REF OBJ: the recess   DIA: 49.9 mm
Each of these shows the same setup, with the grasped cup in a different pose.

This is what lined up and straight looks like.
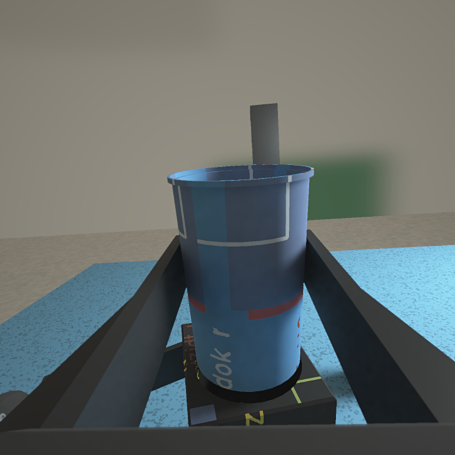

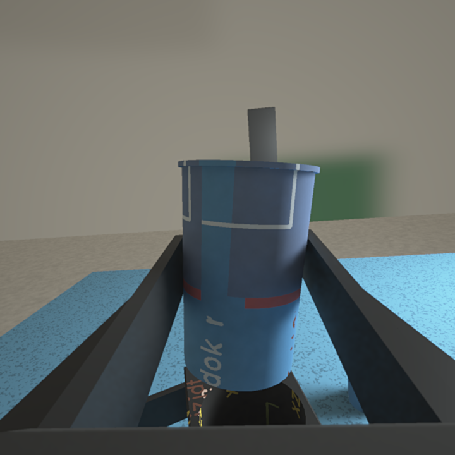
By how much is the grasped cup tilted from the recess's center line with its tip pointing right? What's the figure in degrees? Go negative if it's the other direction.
-6
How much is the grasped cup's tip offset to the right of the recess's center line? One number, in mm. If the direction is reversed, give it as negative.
-5
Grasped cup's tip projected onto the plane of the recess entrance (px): (240, 411)

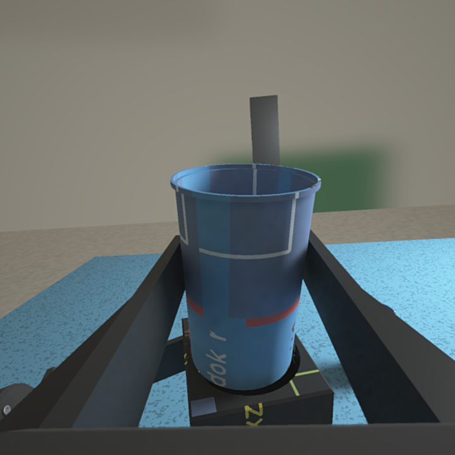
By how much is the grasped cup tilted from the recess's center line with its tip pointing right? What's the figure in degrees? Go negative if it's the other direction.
-3
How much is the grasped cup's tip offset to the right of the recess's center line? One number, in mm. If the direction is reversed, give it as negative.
-3
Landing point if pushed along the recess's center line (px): (241, 352)
